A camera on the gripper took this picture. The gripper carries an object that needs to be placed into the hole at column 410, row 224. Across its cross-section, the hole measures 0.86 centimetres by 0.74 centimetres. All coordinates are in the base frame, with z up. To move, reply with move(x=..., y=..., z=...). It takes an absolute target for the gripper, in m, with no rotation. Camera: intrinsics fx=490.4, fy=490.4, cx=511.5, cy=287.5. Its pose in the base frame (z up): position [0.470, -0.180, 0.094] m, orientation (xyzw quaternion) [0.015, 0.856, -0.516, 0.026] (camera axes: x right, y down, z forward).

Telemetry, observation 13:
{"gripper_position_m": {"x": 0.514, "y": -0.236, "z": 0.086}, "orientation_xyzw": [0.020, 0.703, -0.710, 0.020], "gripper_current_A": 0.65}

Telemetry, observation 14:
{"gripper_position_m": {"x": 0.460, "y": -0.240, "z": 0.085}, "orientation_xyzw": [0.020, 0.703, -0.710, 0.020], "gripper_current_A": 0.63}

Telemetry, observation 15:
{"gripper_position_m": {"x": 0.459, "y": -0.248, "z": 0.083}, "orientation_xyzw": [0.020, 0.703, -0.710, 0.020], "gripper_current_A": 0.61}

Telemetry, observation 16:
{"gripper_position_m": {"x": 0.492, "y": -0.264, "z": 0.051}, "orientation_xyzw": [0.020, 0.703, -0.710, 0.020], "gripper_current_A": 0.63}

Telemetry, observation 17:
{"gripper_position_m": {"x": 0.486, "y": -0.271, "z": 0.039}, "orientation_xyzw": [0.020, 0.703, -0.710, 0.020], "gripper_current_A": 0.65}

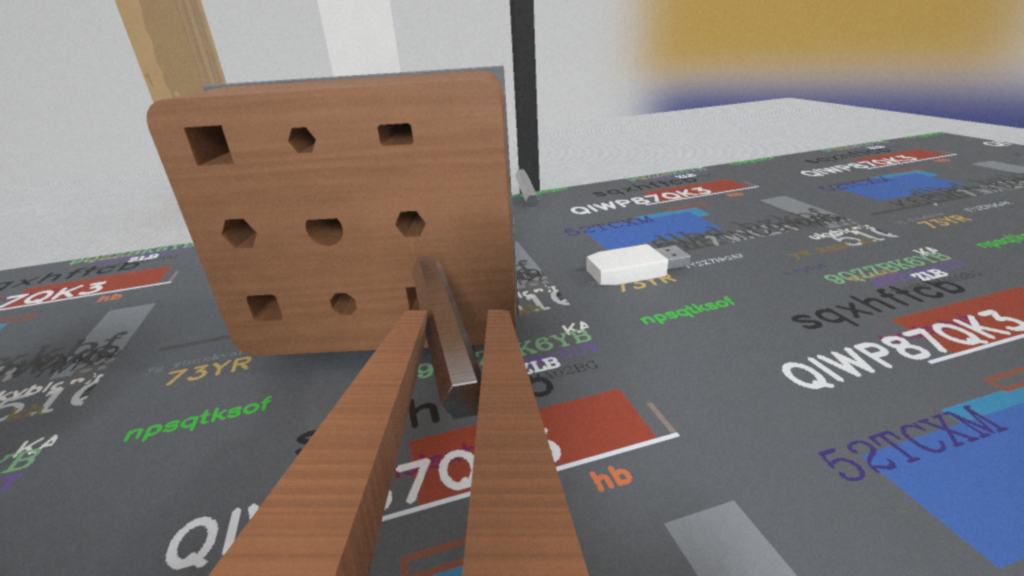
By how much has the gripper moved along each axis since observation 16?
{"x": -0.006, "y": -0.007, "z": -0.012}
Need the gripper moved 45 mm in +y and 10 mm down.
move(x=0.486, y=-0.226, z=0.029)
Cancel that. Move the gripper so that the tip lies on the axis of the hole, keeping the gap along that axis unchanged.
move(x=0.490, y=-0.271, z=0.050)
